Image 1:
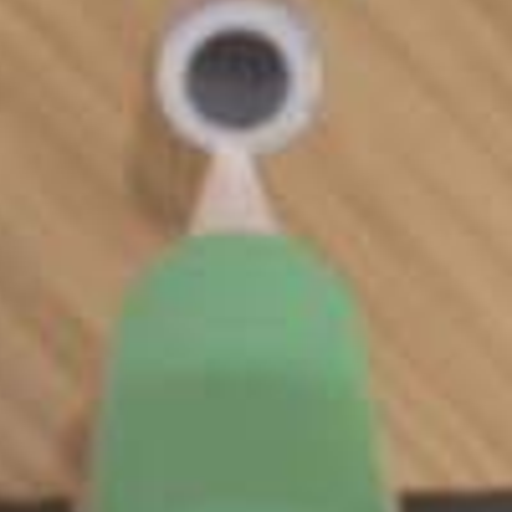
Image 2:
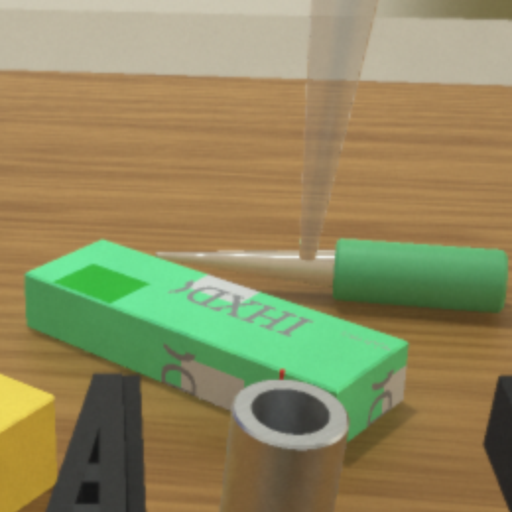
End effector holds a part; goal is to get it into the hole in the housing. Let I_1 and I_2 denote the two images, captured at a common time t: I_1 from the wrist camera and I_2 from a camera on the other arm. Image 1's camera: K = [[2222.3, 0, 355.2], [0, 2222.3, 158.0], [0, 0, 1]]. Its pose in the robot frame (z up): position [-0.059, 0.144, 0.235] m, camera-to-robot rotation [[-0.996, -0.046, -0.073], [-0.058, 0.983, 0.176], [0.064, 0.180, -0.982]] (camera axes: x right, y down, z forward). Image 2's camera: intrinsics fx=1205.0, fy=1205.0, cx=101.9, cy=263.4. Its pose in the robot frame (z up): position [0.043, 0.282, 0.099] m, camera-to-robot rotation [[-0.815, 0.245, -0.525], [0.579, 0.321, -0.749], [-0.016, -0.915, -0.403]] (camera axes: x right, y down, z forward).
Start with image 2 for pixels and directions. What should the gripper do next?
Shift the part 1 mm right. Then slide it straight in.
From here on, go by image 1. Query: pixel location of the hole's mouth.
(237, 79)
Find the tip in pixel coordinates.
(231, 142)
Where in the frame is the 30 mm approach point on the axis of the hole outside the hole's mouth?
(239, 163)
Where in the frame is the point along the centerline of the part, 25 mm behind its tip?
(232, 228)
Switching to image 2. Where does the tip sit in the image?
(307, 257)
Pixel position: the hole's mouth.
(290, 411)
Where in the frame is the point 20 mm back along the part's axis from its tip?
(327, 114)
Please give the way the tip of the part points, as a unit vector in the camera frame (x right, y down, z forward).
[-0.04, 0.88, 0.48]
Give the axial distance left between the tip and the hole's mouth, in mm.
25 mm
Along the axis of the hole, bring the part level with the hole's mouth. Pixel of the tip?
(284, 411)
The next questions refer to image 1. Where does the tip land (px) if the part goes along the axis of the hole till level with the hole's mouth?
(230, 76)
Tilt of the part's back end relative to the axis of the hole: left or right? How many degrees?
0°
